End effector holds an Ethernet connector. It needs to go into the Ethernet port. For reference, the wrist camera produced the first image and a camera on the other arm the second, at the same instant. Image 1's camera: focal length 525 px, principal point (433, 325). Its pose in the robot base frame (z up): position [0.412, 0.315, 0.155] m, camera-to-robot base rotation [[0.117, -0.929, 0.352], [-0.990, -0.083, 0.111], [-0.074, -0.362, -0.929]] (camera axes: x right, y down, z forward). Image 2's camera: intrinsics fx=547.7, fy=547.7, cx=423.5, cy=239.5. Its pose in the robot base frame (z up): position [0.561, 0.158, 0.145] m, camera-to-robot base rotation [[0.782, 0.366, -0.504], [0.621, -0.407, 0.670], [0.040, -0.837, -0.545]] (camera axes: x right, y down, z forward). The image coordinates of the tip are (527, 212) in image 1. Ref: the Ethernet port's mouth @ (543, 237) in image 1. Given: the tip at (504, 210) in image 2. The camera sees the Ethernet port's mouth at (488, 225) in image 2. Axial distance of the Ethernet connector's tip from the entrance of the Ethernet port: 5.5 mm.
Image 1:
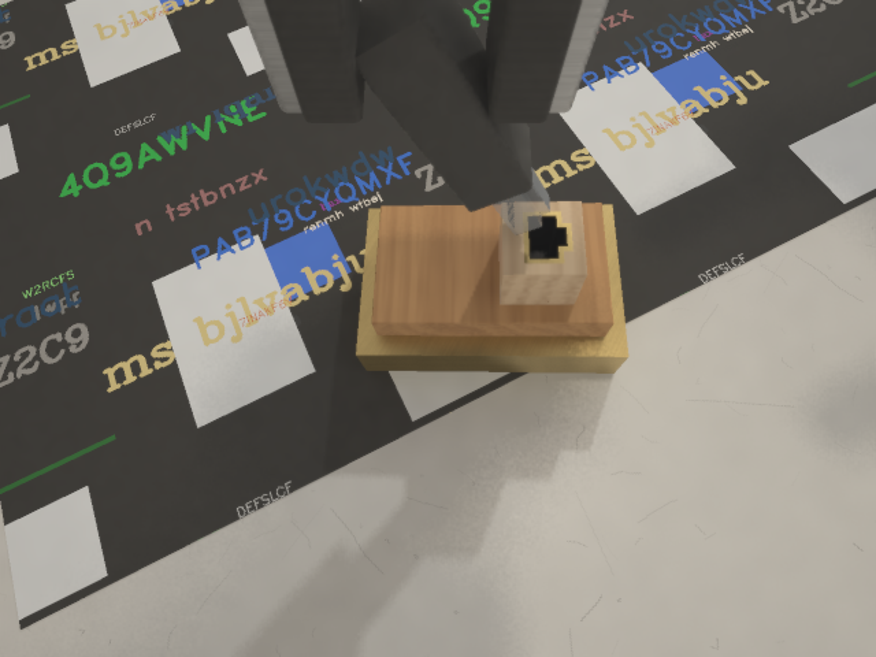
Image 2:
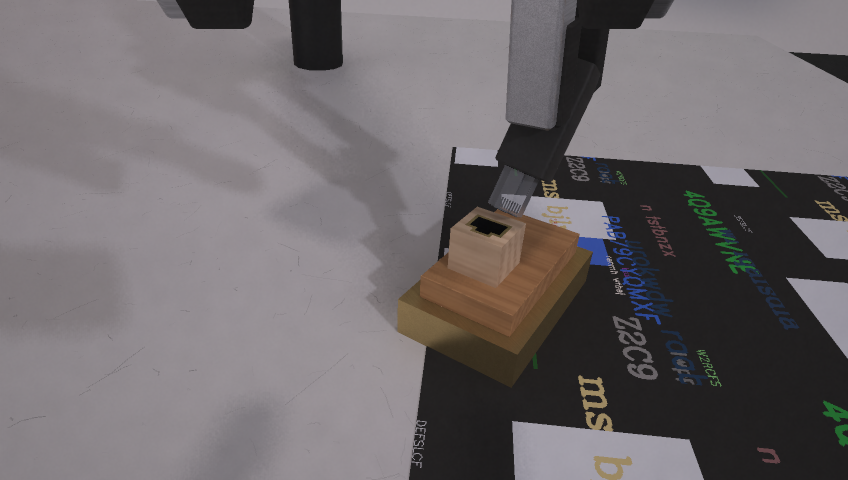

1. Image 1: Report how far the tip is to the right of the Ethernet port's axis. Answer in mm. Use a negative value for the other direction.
-4.7

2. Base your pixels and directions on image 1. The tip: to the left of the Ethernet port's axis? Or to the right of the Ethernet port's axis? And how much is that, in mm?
left, 4.7 mm

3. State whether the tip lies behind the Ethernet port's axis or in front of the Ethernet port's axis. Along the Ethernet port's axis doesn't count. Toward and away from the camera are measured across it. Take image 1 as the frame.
behind

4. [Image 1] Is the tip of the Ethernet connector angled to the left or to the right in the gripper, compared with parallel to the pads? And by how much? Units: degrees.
right, 31.7 degrees

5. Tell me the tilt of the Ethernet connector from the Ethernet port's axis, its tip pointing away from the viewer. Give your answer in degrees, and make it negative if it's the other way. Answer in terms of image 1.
-1.6

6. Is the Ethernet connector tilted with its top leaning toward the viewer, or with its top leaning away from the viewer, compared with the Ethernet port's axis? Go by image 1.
away

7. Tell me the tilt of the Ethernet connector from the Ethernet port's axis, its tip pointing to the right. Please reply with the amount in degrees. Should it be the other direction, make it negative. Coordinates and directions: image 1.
28.7

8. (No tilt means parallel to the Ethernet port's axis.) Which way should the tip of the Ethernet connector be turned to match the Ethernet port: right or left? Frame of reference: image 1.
Left

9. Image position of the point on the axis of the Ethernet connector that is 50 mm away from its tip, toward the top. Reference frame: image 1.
(407, 32)

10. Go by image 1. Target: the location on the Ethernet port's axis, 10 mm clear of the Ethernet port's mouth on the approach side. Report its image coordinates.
(548, 213)

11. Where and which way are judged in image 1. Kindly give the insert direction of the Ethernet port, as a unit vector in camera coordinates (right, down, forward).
[0.07, 0.36, 0.93]

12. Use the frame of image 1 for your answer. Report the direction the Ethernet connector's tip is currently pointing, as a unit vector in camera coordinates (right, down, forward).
[0.53, 0.43, 0.73]

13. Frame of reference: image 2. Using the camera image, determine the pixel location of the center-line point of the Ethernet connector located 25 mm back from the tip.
(535, 144)

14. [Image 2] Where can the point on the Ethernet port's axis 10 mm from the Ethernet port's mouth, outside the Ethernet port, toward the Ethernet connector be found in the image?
(491, 201)

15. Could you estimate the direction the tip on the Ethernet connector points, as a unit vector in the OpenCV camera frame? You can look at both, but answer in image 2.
[-0.39, 0.90, 0.20]

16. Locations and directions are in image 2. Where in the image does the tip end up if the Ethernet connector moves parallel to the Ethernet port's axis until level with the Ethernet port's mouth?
(502, 224)

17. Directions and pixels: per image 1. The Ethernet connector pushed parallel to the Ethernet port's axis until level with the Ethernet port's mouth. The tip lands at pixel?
(525, 224)

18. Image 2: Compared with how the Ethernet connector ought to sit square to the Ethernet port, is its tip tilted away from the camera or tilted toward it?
Toward it

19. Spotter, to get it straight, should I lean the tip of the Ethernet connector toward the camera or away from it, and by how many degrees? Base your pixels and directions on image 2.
Away from the camera, 23.4°

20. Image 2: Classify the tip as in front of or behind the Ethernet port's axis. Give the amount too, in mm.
behind, 2.4 mm

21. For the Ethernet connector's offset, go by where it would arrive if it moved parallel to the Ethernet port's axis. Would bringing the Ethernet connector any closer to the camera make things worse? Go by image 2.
No
